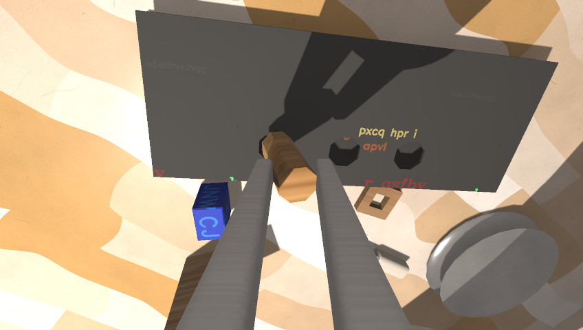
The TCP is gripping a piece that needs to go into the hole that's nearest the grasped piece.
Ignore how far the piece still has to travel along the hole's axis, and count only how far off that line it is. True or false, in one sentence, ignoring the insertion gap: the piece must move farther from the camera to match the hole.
True, it must move farther from the camera.

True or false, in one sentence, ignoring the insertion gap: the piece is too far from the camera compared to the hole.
False, it is not too far from the camera.

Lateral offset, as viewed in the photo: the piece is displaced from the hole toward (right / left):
Right

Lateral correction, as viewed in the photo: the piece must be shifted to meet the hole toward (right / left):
Left

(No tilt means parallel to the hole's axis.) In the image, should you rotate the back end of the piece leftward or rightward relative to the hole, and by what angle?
Leftward, 8°

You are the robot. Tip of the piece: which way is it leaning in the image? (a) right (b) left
b

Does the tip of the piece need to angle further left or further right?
Further right
